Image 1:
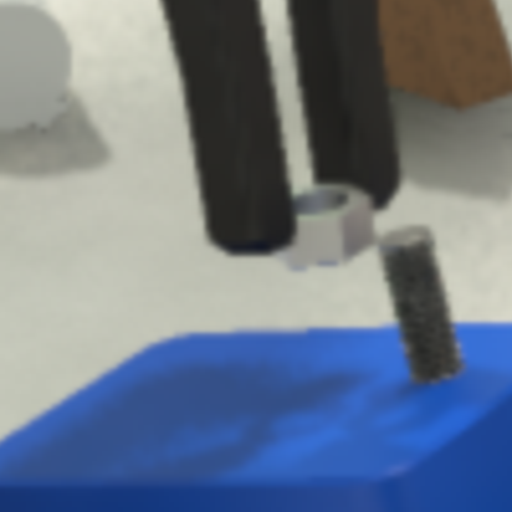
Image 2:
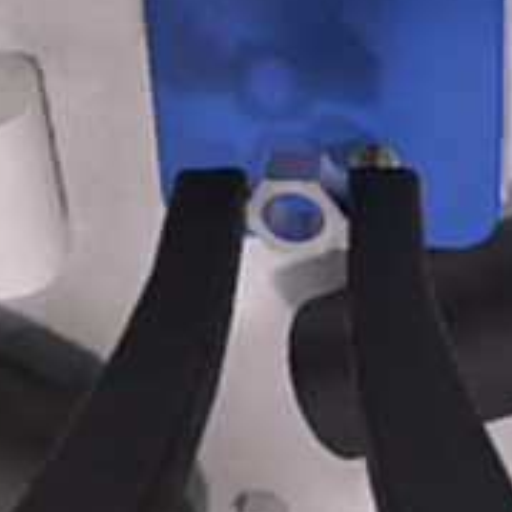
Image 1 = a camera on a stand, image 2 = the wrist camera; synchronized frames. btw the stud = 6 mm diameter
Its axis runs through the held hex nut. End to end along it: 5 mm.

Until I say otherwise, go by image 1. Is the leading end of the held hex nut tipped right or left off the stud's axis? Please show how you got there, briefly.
Leading end at [321, 249]
10 mm back along its center line: [309, 156]
If it were straight, that would be at [297, 155]
The difference has a component of 12.1 px right
At about 10.06 px/mm, that's 12.1 / 10.06 = 1.2 mm
Its tail end leans asin(1.2 / 10) = 7° that way, so its leading end points left
Answer: Left
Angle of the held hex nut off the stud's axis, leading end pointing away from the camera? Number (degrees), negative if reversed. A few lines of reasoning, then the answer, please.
If it were straight, the held hex nut would be seen about 75° from end-on
It's seen about 69° from end-on
Its tail end leans 75 - 69 = 6° closer to the camera, so its leading end points farther from the camera
Answer: 6
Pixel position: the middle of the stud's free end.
[402, 235]
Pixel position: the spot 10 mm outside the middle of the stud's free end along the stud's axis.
[378, 140]
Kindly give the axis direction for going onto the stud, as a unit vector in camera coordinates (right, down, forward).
[0.26, 0.90, 0.35]
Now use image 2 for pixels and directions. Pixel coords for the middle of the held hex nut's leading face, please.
[301, 186]
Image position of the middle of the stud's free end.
[357, 232]
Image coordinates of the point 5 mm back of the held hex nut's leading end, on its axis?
[293, 217]
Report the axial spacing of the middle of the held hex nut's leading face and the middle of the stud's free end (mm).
0.9
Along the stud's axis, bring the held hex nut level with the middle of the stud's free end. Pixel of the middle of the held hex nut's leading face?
[302, 181]
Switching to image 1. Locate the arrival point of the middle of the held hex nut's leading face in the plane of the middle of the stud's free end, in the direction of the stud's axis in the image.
[324, 257]
